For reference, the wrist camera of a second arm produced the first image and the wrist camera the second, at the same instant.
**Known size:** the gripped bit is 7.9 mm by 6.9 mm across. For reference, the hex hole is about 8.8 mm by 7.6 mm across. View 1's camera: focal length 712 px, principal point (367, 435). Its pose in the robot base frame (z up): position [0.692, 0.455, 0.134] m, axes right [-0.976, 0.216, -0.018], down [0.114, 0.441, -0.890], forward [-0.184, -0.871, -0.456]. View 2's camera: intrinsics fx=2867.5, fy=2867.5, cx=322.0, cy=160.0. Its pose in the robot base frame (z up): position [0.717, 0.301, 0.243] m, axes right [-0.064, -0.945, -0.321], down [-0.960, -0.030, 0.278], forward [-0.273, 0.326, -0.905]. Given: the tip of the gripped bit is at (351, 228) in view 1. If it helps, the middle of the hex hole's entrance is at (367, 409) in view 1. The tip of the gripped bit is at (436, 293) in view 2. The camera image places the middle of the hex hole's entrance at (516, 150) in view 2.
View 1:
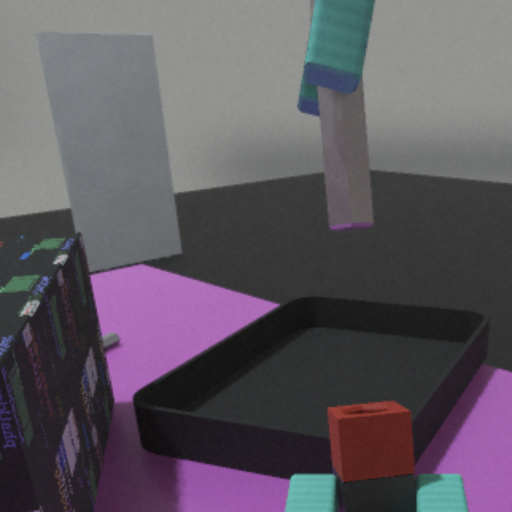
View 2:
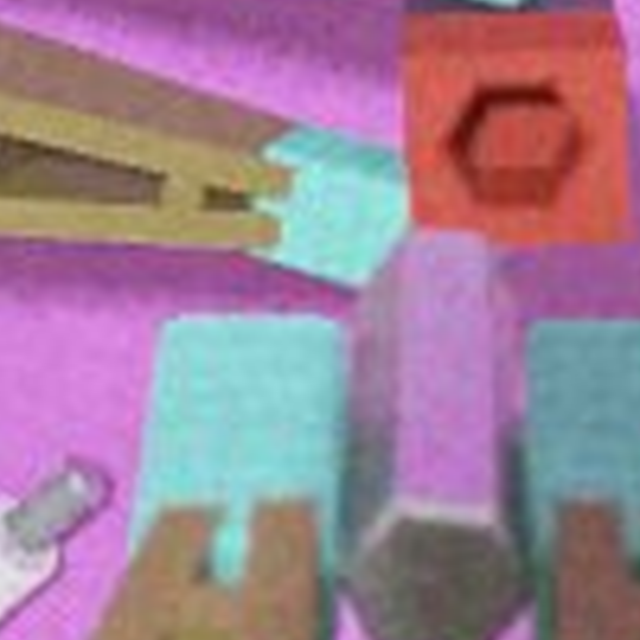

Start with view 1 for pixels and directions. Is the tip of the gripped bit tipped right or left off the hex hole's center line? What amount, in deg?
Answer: 0°
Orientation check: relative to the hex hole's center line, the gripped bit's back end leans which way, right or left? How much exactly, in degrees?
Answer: 0°
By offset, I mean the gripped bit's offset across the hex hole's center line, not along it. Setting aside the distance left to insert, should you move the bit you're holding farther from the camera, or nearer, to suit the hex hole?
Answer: Farther
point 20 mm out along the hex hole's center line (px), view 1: (357, 290)
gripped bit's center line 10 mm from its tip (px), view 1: (346, 161)
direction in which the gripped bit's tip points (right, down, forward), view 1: [0.08, 0.98, 0.19]
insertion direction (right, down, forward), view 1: [0.08, 0.98, 0.19]
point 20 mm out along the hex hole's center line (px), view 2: (525, 252)
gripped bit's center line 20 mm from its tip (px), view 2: (436, 439)
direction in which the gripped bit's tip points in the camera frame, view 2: [0.04, -0.28, 0.96]
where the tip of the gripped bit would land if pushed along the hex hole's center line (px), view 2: (437, 136)
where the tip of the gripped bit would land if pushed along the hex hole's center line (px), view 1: (366, 413)
